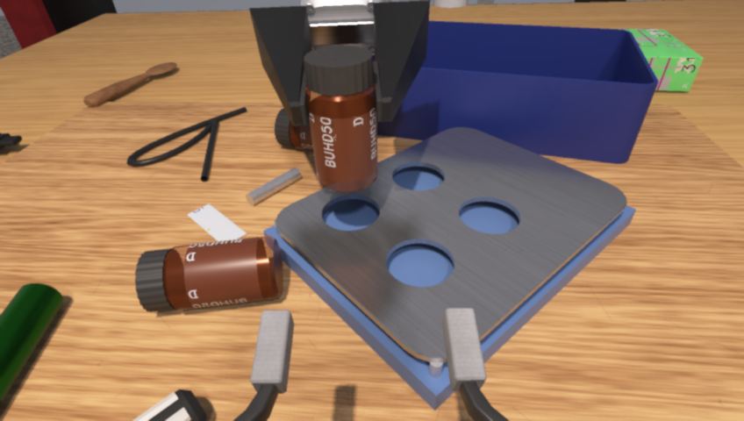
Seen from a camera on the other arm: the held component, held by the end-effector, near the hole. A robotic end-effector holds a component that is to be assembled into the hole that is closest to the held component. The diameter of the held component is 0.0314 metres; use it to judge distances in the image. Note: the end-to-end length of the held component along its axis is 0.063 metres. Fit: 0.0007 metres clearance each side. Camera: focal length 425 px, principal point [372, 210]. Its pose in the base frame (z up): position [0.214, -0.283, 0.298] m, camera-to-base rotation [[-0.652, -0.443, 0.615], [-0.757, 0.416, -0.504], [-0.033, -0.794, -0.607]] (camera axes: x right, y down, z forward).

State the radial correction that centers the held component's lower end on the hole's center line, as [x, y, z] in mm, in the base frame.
[2.1, -1.6, 0.0]
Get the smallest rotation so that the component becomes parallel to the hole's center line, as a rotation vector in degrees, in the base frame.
[0, 0, 0]
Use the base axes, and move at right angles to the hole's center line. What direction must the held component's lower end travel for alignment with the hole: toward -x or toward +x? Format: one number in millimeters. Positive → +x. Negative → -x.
2
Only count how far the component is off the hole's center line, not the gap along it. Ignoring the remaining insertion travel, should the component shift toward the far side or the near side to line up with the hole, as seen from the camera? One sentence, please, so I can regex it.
It should shift toward the far side.
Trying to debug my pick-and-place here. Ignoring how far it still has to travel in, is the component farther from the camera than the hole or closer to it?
Closer
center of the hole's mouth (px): [350, 211]
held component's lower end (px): [347, 177]
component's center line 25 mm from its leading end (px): [344, 134]
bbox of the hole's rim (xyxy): [321, 194, 379, 230]
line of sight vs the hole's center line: 53°
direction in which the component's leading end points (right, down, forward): [0.03, 0.79, 0.61]
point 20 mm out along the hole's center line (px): [348, 181]
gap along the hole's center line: 24 mm
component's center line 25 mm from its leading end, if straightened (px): [344, 134]
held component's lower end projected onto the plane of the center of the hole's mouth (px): [350, 214]
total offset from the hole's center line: 3 mm
